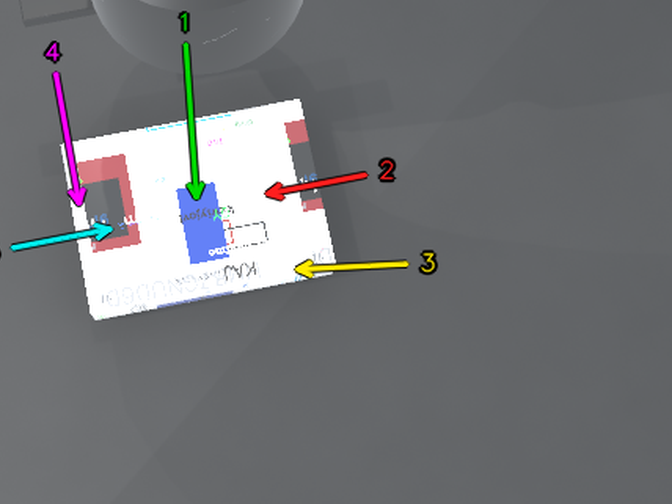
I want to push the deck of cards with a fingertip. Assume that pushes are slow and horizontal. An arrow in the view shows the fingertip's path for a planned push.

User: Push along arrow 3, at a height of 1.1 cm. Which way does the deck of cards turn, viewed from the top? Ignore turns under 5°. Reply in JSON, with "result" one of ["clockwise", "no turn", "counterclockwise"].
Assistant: {"result": "clockwise"}
